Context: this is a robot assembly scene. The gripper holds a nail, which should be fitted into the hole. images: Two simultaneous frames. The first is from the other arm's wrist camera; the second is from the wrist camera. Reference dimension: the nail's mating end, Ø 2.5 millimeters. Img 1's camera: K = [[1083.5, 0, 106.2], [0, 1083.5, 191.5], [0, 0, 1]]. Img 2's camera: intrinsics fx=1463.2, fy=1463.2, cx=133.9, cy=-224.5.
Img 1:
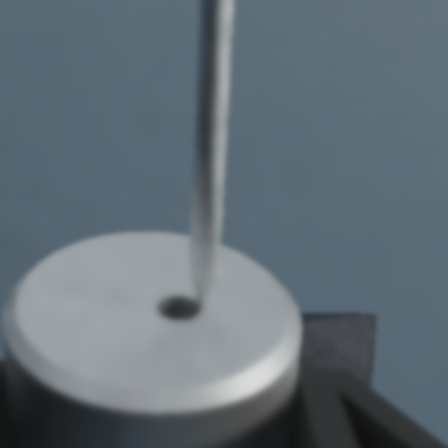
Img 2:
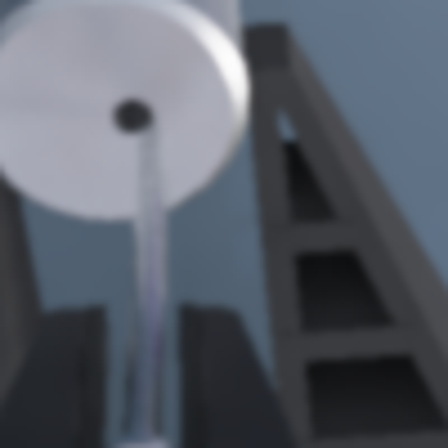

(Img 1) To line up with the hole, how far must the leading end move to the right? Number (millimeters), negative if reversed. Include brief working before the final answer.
Leading end at (202, 309), hole at (178, 308)
Gap along the axis ≈ 0.2 mm
Pushed straight in, it lands at (202, 311)
Its miss has a component of 24.1 px to the right
Scale that way ≈ 11.97 px/mm
Offset = 24.1 / 11.97 = 2.0 mm
Final answer: -2.0

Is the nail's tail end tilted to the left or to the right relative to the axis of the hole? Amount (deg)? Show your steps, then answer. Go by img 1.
Leading end at (202, 309)
20 mm back along its center line: (213, 83)
If it were straight, that would be at (217, 89)
The difference has a component of 4.2 px to the left
At about 13.37 px/mm, that's 4.2 / 13.37 = 0.3 mm
Its tail end leans asin(0.3 / 20) = 1° that way, so its leading end points to the right
Final answer: 1° left

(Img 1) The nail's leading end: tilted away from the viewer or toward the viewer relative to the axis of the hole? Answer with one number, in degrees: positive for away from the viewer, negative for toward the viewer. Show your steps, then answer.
Leading end at (202, 309)
20 mm back along its center line: (213, 83)
If it were straight, that would be at (217, 89)
The difference has a component of 6.9 px away from the viewer
At about 5.31 px/mm, that's 6.9 / 5.31 = 1.3 mm
Its tail end leans asin(1.3 / 20) = 4° that way, so its leading end points toward the viewer
Final answer: -4

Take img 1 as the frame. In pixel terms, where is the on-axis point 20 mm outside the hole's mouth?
(190, 89)

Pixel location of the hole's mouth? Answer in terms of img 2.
(132, 116)

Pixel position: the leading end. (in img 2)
(155, 119)

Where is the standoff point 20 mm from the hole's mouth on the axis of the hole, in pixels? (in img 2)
(128, 266)

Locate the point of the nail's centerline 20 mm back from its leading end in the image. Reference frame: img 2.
(149, 255)

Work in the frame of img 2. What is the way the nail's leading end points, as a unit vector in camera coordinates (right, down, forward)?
[0.03, -0.30, 0.95]

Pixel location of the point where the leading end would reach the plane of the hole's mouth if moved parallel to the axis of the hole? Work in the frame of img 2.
(155, 117)

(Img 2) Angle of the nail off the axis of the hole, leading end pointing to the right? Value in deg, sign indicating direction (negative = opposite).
1
